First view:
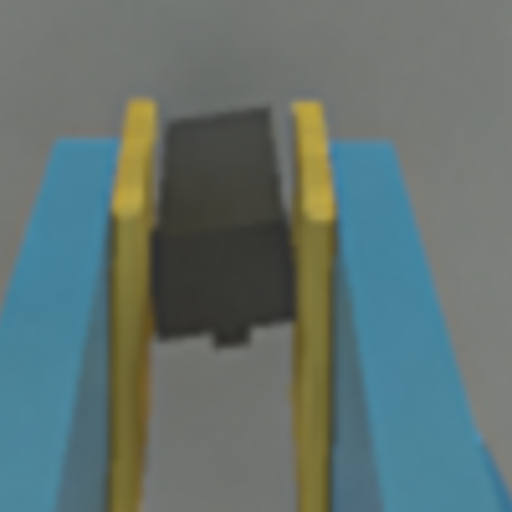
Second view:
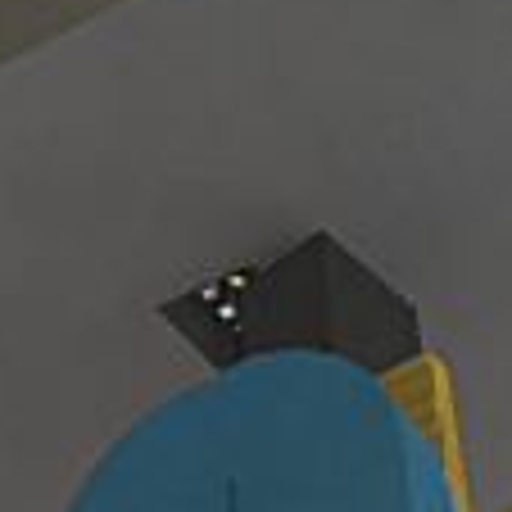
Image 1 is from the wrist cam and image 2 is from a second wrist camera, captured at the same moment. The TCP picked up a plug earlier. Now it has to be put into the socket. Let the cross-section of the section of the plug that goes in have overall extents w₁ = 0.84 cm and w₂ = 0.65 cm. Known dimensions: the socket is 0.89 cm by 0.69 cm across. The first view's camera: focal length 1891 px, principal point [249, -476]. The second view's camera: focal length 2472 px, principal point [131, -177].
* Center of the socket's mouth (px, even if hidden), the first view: [226, 220]
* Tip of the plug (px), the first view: [224, 151]
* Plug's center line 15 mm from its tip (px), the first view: [223, 222]
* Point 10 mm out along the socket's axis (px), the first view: [238, 280]
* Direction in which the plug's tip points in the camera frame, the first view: [-0.01, -0.01, 1.00]
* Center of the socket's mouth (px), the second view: [243, 327]
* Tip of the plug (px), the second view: [327, 295]
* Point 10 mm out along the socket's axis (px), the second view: [247, 462]
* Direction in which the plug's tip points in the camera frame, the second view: [0.00, -0.51, 0.86]
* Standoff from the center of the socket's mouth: 0.7 mm
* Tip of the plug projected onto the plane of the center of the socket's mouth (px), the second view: [326, 285]
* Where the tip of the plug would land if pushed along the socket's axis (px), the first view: [223, 148]

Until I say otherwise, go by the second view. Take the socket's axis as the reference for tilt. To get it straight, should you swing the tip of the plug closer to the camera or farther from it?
closer

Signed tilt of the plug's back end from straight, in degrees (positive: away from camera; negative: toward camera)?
-7°

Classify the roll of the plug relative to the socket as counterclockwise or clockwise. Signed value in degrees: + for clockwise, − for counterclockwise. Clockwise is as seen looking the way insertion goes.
-9

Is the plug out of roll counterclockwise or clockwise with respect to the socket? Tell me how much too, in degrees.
9° counterclockwise

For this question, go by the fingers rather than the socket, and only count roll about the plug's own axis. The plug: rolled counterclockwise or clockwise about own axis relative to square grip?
Counterclockwise

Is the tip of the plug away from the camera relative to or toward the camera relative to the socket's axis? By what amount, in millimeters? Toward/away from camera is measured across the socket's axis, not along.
3.4 mm toward

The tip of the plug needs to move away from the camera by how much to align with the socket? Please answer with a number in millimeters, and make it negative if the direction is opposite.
3.4

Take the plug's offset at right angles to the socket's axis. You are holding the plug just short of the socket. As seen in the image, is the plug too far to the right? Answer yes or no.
Yes

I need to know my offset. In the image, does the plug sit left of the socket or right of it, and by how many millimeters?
Right of it, 5.1 mm
